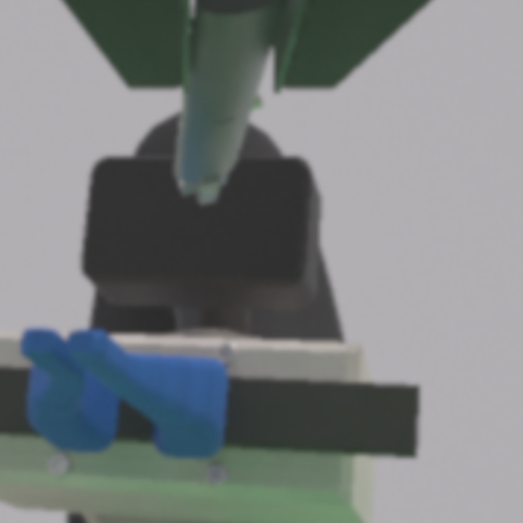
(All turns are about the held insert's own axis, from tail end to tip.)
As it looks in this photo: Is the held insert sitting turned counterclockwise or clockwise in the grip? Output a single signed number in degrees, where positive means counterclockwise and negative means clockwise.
16

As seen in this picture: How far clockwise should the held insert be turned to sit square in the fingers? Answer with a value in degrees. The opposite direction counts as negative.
16

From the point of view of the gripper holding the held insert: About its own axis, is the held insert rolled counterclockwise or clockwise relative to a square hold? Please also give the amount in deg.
counterclockwise, 16°

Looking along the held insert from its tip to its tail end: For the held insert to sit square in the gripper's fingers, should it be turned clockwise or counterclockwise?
counterclockwise
